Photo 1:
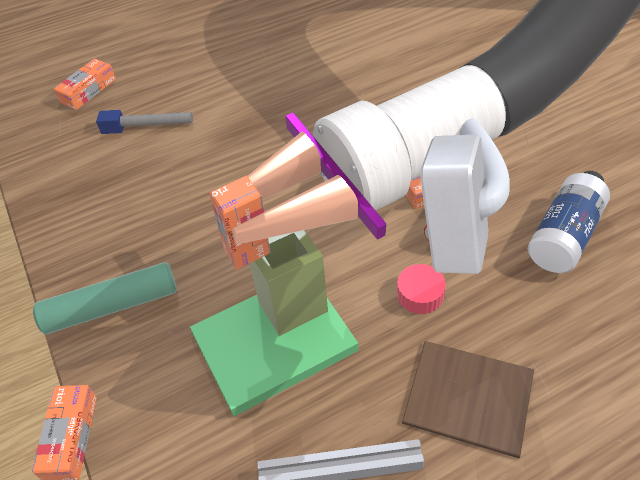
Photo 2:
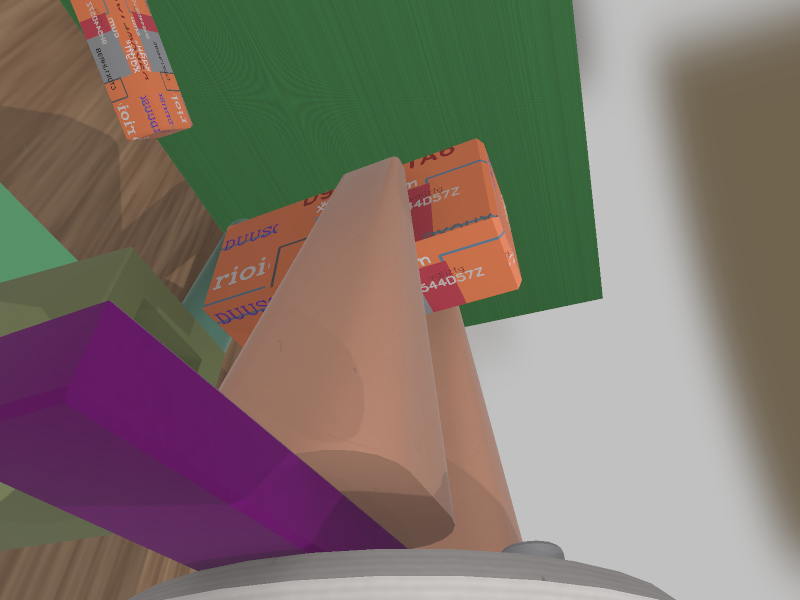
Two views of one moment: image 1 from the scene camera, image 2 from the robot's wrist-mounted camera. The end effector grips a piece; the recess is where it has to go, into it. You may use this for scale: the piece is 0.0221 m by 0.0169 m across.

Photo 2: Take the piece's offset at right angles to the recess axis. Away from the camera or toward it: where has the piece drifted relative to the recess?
Away from it
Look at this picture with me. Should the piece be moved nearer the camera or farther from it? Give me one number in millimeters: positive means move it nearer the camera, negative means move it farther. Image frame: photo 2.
+17.6 mm
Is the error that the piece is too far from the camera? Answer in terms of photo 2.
Yes
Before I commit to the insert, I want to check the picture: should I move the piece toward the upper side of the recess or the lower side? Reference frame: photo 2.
Move it toward the lower side in the picture.
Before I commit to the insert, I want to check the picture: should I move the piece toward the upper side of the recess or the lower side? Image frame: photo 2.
Move it toward the lower side in the picture.
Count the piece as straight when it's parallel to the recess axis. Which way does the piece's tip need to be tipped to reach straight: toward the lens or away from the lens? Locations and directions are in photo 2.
Toward the lens, by 3°.
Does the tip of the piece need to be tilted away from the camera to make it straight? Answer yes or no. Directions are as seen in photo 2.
no
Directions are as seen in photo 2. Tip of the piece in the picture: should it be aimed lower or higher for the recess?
higher
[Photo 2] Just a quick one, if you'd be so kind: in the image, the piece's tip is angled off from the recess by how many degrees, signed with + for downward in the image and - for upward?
+3°
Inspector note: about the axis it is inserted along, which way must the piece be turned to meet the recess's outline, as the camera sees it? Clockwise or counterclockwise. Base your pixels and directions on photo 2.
clockwise
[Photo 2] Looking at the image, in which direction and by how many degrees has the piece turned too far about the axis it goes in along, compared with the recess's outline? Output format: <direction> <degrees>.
counterclockwise 2
